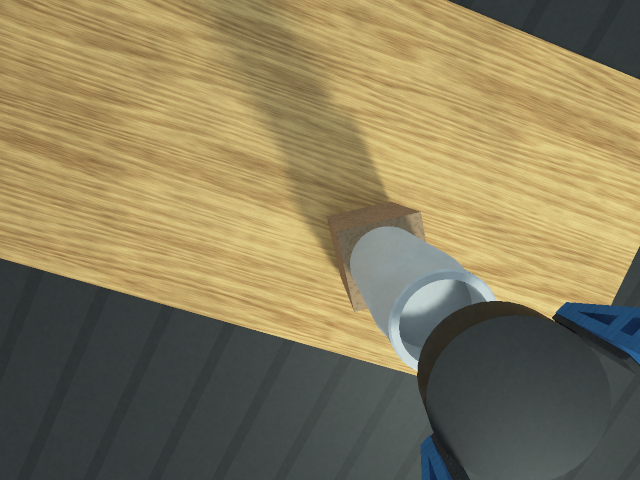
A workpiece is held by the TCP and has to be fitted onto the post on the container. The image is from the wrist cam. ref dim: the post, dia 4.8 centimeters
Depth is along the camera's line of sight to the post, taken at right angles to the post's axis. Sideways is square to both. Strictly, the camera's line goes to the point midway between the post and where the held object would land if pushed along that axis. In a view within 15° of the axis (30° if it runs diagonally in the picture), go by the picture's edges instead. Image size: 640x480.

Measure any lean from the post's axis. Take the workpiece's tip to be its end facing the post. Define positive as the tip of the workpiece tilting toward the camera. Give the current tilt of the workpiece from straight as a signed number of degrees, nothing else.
-11
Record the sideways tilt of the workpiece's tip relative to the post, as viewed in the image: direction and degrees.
Right, 2°
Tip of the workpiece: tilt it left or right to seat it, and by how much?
Left by 2°
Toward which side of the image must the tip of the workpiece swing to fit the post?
Left
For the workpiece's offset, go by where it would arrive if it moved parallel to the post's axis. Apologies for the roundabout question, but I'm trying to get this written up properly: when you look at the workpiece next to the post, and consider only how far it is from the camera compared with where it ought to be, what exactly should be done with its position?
Move it closer to the camera
